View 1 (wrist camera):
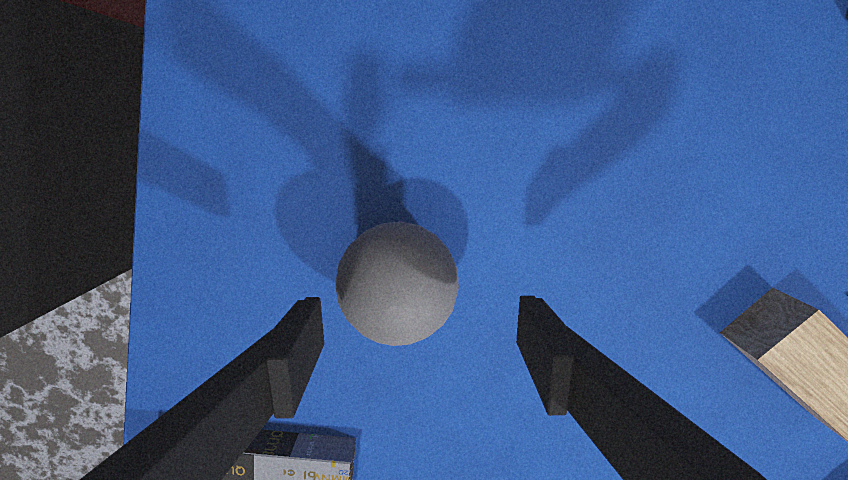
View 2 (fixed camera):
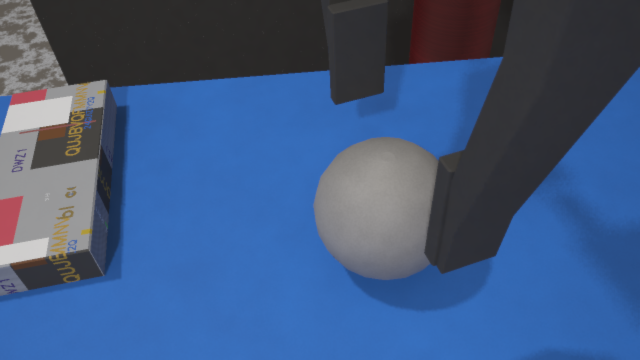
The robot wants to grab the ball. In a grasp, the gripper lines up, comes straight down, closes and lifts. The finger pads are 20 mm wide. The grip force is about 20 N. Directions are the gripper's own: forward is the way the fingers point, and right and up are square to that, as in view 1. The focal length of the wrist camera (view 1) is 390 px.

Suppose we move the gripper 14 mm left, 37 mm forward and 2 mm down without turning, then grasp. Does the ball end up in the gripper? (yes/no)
yes

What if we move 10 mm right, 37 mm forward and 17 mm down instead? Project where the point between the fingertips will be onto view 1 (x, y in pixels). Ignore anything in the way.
(439, 313)

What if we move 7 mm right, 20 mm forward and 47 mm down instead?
(434, 383)
